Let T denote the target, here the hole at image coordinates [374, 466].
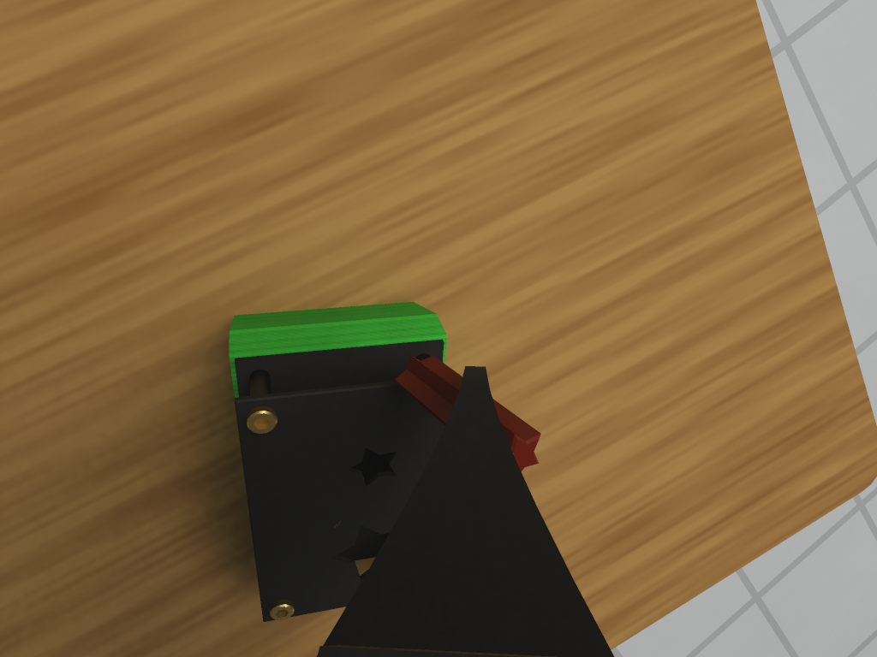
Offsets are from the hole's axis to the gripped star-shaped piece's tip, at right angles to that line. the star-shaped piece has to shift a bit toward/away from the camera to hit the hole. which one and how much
away, 27.8 mm
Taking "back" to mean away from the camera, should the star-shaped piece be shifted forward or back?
back
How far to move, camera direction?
27.8 mm away from the camera.
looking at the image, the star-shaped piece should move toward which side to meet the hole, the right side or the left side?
the left side
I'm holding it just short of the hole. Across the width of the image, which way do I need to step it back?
To the left.
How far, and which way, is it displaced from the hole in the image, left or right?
16.1 mm right
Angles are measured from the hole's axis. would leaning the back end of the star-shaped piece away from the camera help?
yes
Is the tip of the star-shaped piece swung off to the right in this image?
No.
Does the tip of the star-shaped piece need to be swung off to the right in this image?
Yes.
